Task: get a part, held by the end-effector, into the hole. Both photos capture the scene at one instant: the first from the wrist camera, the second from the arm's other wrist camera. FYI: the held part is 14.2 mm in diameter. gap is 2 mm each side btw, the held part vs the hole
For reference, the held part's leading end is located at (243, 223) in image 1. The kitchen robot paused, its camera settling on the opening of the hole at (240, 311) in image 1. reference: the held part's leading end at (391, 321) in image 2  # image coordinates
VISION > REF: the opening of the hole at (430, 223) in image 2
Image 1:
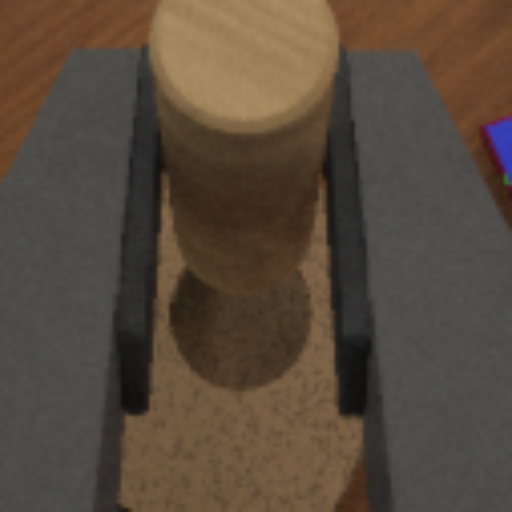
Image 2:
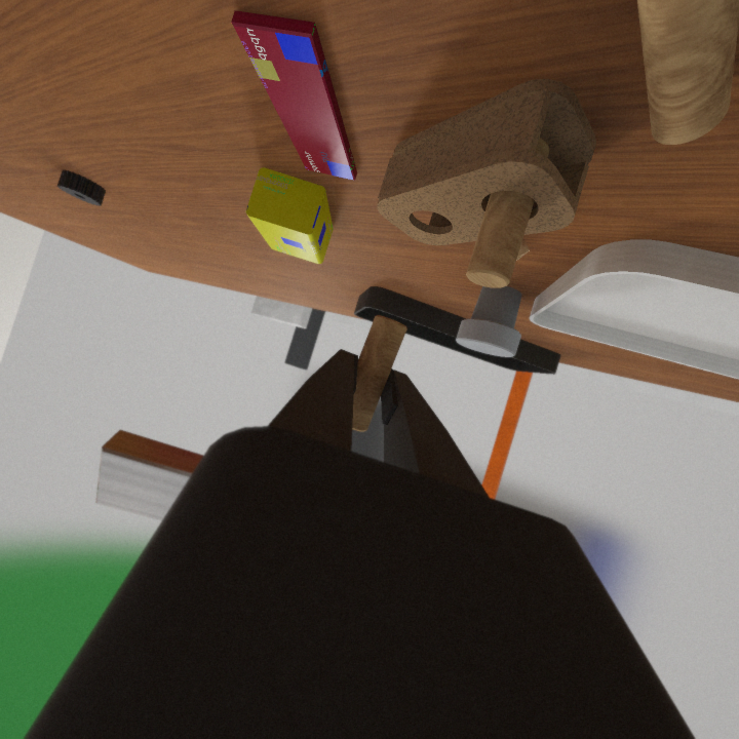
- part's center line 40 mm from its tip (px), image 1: (243, 68)
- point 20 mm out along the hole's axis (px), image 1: (229, 282)
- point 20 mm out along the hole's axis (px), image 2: (416, 269)
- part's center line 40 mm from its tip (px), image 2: (356, 411)
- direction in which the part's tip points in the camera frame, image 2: [0.37, -0.93, -0.04]
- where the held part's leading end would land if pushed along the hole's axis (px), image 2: (422, 221)
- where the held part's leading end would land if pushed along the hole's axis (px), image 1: (264, 299)

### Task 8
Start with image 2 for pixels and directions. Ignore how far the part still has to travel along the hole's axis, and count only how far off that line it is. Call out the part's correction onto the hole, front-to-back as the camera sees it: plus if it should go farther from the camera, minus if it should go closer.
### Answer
-0.8 mm

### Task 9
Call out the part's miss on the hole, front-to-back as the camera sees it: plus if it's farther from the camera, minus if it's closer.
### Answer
+0.8 mm

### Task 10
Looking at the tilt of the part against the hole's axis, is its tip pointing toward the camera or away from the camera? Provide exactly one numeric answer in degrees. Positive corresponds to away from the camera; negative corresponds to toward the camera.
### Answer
-3.4

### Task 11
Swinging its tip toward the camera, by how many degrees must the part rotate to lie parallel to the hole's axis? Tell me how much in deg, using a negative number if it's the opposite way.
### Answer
-3.4
